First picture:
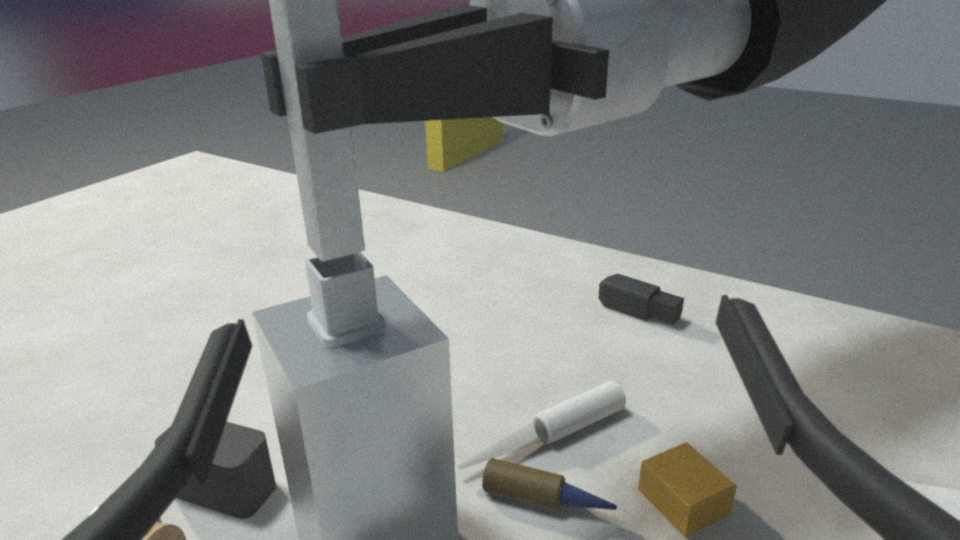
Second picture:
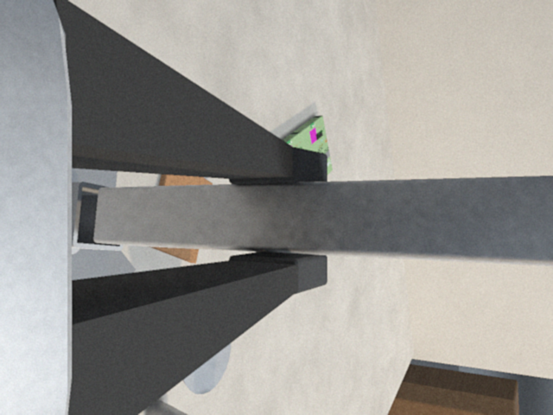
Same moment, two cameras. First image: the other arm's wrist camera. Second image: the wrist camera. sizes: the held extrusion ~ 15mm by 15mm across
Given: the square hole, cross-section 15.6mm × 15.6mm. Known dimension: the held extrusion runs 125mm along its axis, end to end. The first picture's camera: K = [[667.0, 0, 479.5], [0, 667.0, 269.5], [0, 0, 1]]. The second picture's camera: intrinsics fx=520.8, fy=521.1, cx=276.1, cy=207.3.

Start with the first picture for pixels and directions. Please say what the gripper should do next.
It's lined up and straight, so guide it straight in.
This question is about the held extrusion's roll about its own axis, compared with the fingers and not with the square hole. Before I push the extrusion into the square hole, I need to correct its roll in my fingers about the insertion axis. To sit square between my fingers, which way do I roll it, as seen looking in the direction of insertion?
Counterclockwise
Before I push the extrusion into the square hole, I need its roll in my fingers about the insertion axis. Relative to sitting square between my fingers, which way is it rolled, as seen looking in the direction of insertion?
Clockwise
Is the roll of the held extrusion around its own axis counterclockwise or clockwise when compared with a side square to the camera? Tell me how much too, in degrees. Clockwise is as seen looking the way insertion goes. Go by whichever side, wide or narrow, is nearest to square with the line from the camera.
Counterclockwise, 16°
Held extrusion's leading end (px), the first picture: (336, 247)
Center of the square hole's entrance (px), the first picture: (338, 263)
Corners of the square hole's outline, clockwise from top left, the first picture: (308, 259), (352, 248), (369, 266), (323, 278)
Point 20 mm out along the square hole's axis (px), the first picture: (331, 206)
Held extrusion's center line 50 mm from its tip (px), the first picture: (315, 92)
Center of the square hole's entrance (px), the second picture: (102, 217)
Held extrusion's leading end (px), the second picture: (117, 217)
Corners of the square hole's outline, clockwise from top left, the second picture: (82, 186), (124, 194), (120, 246), (76, 243)
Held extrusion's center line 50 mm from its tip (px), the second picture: (271, 219)
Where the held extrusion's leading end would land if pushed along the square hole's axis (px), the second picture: (102, 217)
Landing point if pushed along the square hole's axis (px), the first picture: (338, 263)
